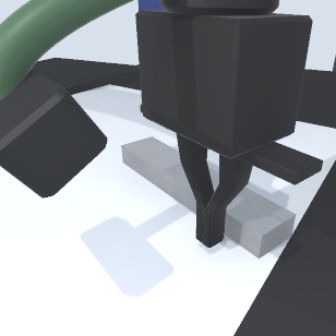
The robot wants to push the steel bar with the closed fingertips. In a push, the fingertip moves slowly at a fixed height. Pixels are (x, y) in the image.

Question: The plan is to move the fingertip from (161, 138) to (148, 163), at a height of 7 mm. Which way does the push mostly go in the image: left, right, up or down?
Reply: down

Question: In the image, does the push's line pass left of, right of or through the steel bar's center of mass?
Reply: Left of it

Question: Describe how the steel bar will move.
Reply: It slides, and turns counterclockwise by about 15° (seen from above).
